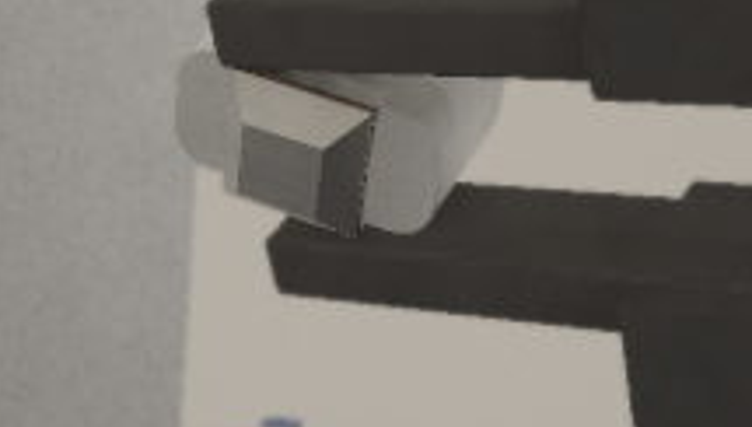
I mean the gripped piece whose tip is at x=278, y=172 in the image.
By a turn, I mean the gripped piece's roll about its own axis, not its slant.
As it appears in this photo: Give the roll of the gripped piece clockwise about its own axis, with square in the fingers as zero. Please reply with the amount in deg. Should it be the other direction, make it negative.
19
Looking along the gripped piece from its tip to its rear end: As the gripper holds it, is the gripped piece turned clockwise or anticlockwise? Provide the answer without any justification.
Clockwise
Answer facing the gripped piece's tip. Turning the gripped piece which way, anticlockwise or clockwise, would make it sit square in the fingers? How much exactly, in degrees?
Anticlockwise, 19°
